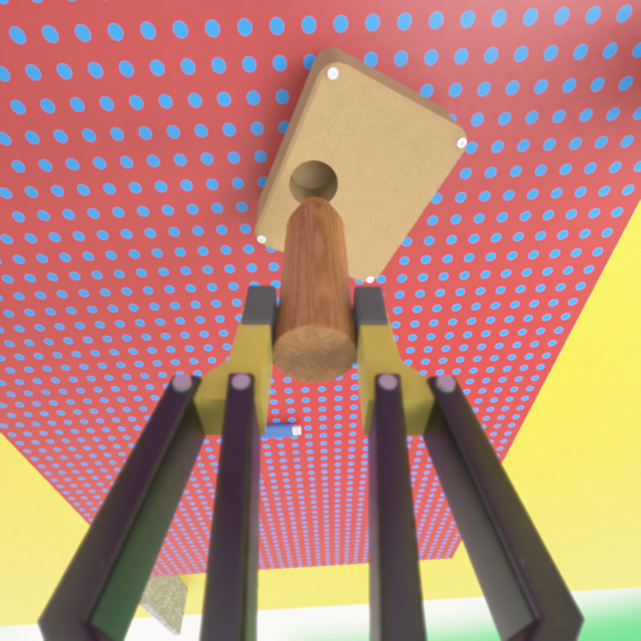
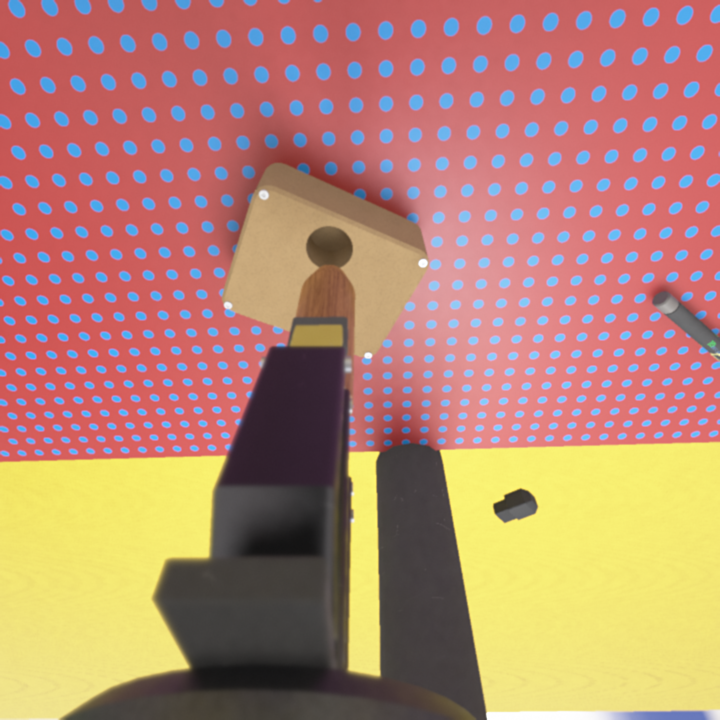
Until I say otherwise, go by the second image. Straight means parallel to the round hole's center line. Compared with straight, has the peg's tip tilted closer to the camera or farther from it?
Farther from the camera.
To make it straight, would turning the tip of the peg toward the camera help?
Yes
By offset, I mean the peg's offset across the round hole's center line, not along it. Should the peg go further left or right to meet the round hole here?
left
